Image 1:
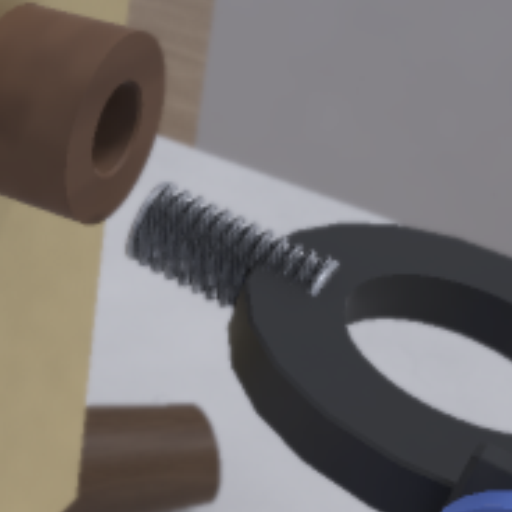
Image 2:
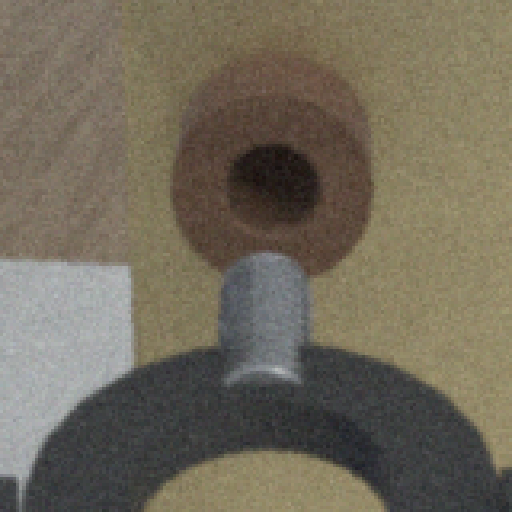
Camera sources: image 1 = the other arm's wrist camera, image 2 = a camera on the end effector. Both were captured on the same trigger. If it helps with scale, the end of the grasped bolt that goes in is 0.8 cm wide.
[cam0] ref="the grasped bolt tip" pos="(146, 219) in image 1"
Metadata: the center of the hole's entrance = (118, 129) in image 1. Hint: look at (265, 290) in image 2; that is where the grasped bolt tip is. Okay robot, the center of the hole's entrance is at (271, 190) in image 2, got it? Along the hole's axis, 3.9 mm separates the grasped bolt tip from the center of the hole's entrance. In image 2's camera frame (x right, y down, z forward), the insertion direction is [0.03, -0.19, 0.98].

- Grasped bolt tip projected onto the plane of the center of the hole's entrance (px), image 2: (266, 270)
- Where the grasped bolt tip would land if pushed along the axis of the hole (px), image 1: (106, 206)

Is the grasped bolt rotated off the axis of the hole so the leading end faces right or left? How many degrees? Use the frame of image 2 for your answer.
Left, 2°

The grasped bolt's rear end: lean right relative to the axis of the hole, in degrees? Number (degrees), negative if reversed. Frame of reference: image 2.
2
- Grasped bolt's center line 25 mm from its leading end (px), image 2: (262, 490)
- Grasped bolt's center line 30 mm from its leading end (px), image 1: (493, 390)

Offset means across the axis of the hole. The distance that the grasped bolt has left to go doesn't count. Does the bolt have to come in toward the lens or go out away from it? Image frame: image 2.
in

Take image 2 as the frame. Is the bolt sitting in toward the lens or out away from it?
out
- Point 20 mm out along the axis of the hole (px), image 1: (345, 196)
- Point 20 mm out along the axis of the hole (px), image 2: (263, 291)

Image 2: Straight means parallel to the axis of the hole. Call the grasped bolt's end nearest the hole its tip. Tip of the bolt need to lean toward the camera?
No

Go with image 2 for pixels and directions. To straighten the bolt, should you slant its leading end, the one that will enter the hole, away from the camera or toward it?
away

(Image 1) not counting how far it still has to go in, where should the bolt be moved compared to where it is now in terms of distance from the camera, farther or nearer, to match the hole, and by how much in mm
nearer, 3.0 mm

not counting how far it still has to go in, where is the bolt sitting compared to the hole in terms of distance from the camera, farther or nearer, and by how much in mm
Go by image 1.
farther, 3.0 mm
